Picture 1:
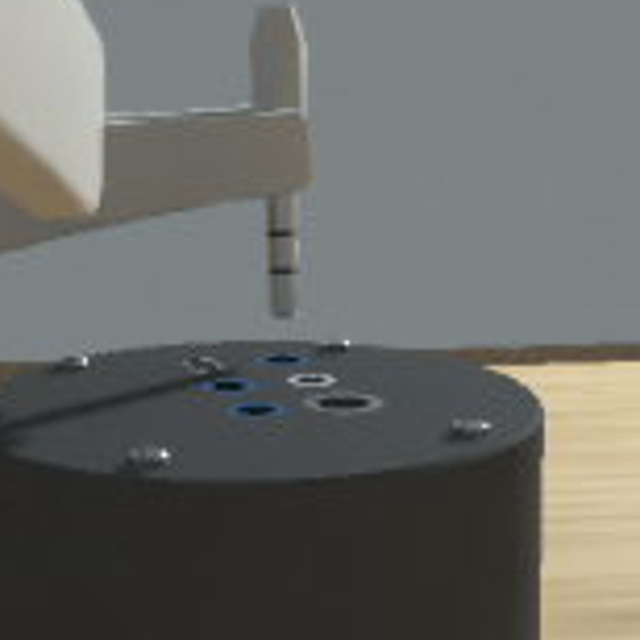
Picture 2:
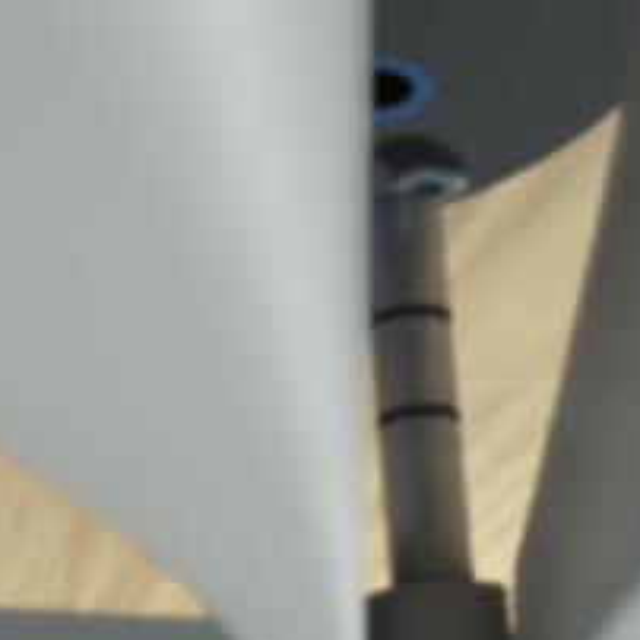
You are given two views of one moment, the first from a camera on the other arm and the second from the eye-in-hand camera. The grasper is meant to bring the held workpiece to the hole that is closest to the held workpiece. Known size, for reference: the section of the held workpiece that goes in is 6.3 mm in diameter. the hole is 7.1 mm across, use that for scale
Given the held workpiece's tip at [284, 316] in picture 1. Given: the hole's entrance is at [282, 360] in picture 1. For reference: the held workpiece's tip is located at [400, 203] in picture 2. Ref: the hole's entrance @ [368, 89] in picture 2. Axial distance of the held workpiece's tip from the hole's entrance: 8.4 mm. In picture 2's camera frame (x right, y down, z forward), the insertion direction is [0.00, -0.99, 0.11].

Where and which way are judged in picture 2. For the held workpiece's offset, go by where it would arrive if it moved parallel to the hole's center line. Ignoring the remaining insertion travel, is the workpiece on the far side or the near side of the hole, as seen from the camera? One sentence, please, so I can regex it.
It is on the far side.

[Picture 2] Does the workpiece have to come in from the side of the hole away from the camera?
Yes

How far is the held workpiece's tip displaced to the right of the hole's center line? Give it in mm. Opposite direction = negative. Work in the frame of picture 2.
2

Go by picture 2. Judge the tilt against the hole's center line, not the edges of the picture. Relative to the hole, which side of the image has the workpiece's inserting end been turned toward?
Left

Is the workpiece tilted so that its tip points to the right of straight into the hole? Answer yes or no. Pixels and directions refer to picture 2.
no

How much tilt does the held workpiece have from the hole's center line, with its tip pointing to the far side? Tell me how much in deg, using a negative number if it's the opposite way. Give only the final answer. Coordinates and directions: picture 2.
0

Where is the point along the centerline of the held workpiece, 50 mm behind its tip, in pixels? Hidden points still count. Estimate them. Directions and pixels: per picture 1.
[277, 67]

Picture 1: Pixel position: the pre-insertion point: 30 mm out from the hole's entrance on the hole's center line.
[282, 211]

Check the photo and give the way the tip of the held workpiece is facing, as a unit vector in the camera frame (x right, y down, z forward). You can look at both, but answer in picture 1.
[0.02, 1.00, 0.06]

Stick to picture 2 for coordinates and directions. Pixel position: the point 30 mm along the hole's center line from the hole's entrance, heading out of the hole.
[368, 479]

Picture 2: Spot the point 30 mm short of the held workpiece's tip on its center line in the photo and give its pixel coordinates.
[433, 594]

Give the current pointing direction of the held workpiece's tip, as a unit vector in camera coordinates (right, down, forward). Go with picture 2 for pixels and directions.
[-0.08, -0.99, 0.10]

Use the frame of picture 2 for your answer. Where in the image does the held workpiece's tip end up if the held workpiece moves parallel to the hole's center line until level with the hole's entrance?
[399, 97]

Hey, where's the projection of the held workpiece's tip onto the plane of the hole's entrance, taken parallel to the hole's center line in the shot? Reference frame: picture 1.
[284, 357]

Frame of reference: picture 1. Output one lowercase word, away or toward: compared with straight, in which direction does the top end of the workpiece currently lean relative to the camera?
away

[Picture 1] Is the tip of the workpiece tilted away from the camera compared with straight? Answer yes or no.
no
